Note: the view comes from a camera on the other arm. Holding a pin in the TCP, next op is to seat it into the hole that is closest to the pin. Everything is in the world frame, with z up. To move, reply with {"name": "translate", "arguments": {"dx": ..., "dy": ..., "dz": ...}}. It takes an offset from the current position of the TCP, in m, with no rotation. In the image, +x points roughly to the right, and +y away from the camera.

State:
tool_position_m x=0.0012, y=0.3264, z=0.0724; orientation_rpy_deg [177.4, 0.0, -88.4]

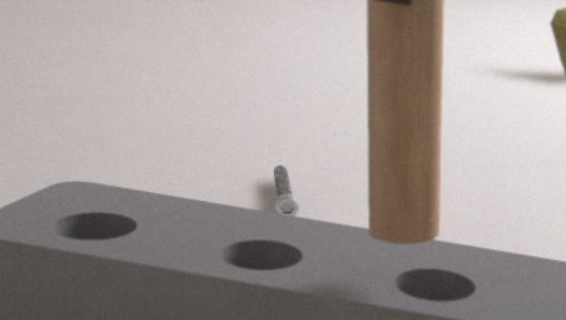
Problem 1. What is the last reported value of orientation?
[177.4, 0.0, -88.4]
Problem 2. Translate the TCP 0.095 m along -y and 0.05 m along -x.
{"name": "translate", "arguments": {"dx": -0.0500, "dy": -0.0950, "dz": 0.0000}}
